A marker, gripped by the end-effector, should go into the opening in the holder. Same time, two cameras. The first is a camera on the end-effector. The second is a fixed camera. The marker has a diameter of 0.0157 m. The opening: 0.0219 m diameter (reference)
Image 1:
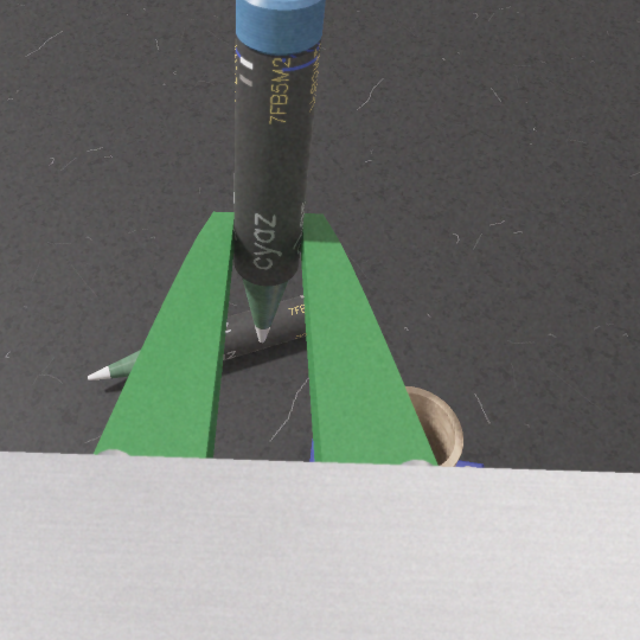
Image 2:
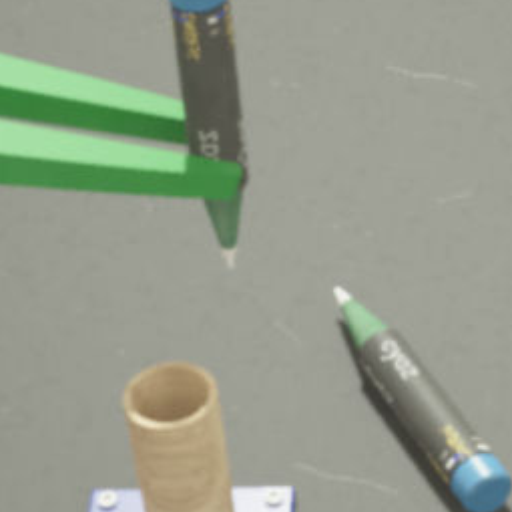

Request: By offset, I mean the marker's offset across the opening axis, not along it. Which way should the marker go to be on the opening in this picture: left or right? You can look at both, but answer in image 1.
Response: right

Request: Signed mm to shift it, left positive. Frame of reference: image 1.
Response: -42 mm

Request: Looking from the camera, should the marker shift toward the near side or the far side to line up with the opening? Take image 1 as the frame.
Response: Near side

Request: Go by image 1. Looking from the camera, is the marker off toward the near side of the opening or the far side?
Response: Far side

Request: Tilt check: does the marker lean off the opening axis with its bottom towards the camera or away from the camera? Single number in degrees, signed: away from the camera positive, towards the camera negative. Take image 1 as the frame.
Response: -1

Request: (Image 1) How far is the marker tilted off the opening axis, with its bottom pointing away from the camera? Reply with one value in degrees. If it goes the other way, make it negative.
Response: -1

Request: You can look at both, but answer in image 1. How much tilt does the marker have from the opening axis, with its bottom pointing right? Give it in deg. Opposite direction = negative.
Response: -1

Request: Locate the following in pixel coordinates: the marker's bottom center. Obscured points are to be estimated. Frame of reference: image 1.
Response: [261, 340]

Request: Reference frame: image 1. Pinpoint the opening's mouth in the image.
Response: [412, 430]

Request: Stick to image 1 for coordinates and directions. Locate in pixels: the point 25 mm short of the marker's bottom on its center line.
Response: [265, 280]

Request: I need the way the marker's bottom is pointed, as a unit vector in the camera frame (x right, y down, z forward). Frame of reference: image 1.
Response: [-0.01, 0.73, 0.69]

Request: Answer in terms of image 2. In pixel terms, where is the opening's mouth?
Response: [169, 394]

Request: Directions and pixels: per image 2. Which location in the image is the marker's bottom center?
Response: [230, 265]

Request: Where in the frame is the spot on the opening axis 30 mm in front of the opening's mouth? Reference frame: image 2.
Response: [155, 313]

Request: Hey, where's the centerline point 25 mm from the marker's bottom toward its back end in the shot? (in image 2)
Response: [222, 198]

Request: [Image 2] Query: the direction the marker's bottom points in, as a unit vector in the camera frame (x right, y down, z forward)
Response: [0.07, 0.76, 0.65]

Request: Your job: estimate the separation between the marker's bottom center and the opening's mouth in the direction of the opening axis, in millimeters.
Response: 10

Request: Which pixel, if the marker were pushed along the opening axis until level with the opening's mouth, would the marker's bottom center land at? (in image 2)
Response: [234, 291]

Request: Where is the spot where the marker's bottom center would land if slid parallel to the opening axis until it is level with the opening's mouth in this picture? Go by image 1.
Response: [261, 360]

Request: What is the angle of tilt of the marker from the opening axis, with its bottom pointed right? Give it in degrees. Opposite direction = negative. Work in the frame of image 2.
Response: -1
